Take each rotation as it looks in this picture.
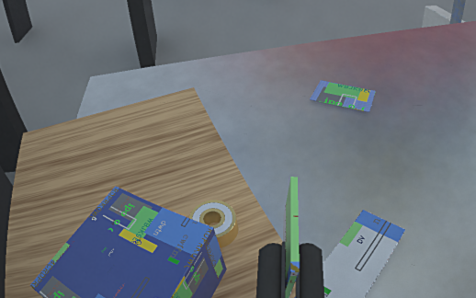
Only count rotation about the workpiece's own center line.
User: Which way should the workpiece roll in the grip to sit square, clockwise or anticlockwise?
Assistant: anticlockwise
